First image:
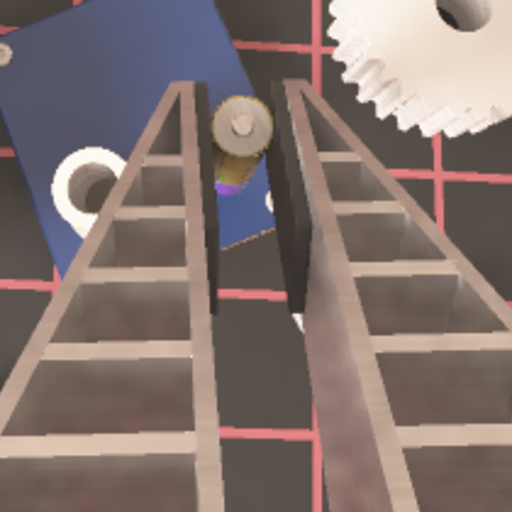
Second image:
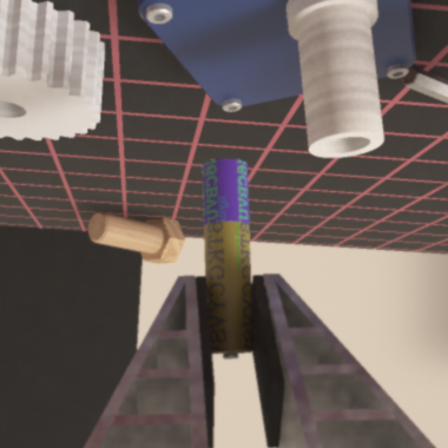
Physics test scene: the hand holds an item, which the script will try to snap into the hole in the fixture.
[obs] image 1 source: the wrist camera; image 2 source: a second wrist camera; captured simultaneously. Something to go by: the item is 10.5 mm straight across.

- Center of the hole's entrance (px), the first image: (92, 188)
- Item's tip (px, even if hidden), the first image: (226, 169)
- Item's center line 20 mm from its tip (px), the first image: (232, 152)
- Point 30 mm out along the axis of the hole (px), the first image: (71, 170)
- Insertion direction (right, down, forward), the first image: [0.03, 0.22, 0.98]
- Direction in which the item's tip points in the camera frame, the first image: [-0.01, 0.25, 0.97]
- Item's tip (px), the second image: (224, 163)
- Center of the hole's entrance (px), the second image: (346, 145)
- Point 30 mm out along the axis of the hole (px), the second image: (360, 273)
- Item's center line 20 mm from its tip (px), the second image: (227, 248)
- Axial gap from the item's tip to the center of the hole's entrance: 1.8 mm
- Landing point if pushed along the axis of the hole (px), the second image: (224, 156)
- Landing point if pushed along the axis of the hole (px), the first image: (226, 170)
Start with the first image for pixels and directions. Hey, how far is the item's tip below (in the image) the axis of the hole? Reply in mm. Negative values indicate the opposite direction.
-3.5
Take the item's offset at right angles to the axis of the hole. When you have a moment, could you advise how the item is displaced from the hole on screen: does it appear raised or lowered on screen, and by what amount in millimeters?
Raised, 3.5 mm
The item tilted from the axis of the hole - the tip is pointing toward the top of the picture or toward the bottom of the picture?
Down
